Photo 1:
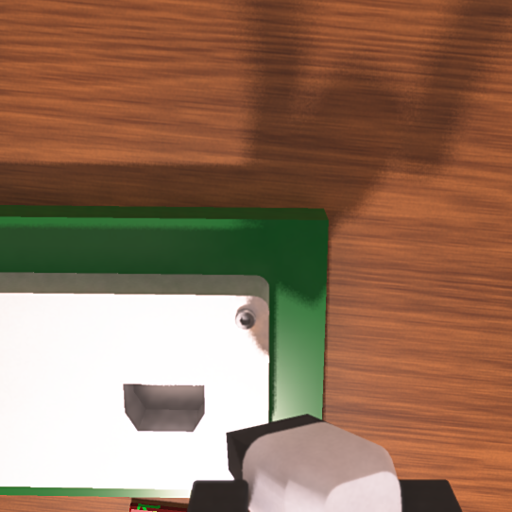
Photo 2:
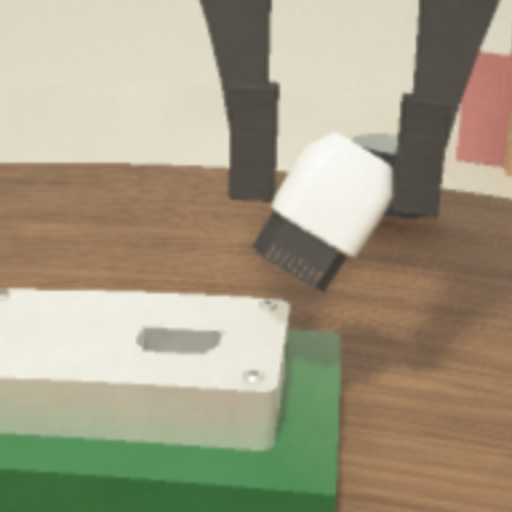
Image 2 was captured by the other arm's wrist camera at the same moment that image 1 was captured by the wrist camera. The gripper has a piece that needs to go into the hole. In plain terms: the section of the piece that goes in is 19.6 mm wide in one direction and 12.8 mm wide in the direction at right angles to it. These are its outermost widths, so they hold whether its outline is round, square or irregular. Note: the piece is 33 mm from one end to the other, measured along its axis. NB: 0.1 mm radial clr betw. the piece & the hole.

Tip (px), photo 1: [269, 452]
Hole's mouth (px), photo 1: [164, 408]
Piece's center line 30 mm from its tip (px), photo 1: [354, 504]
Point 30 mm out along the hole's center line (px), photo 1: [137, 489]
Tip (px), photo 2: [288, 269]
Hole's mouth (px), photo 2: [178, 340]
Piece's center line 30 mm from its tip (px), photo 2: [356, 161]
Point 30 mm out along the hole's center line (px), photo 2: [176, 224]
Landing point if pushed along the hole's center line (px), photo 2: [284, 344]
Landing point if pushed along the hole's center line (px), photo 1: [269, 403]
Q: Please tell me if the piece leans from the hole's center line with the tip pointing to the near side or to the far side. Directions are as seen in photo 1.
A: Far side
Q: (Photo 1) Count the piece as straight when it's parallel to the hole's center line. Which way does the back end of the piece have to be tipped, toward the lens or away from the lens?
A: Away from the lens
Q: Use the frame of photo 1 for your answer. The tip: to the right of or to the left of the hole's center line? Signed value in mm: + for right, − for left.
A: 25.0
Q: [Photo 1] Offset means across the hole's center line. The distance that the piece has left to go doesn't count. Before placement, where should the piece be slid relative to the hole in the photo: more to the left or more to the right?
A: It should be slid more to the left.
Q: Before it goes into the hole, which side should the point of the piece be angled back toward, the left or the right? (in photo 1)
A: It should be angled back toward the right.
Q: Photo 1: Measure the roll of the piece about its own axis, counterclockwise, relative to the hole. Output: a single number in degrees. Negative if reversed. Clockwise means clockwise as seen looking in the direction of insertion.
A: 0.4
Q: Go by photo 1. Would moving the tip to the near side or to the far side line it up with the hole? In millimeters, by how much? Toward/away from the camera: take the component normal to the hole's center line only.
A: Far side, 5.7 mm
